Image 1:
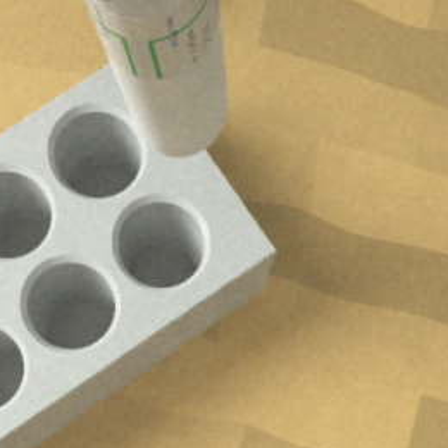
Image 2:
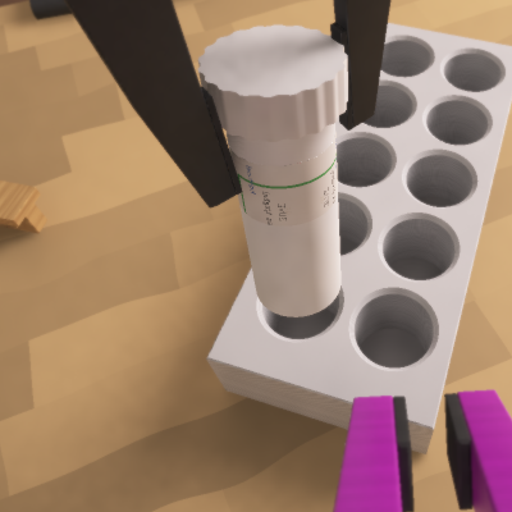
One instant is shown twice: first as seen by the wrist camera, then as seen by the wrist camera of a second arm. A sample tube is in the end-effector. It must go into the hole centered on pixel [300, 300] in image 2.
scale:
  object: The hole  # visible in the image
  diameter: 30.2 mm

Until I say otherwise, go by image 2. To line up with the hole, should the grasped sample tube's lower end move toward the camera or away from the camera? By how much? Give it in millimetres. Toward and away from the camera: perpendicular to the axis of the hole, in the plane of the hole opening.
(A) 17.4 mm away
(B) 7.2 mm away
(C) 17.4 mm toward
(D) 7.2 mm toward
A

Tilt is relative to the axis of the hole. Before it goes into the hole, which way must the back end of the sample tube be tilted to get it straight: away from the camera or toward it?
The back end must be tilted 11° toward the camera.

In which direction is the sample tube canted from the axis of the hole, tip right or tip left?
left
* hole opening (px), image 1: (161, 242)
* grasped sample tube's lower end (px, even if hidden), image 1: (180, 107)
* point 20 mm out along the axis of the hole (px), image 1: (160, 212)
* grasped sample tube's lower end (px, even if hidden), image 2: (298, 284)
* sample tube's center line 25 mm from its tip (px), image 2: (292, 227)
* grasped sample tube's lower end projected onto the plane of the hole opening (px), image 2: (311, 341)
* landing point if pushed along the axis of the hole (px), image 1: (178, 196)
